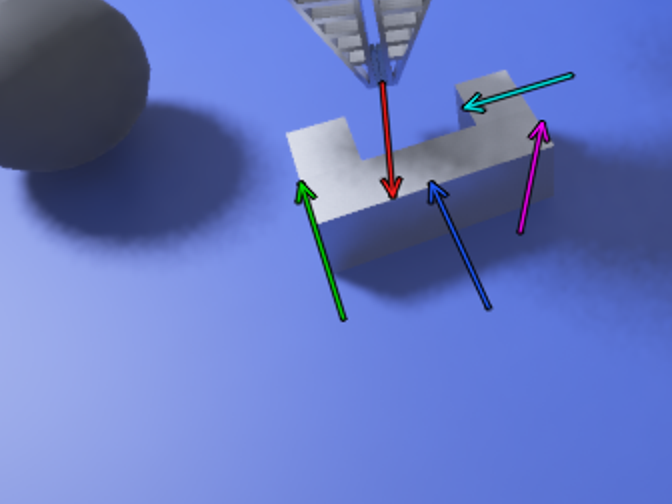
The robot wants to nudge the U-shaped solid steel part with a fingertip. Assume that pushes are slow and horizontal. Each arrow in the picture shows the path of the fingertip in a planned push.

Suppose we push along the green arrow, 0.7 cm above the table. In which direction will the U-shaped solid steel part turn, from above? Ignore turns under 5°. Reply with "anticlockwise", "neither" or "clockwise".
clockwise
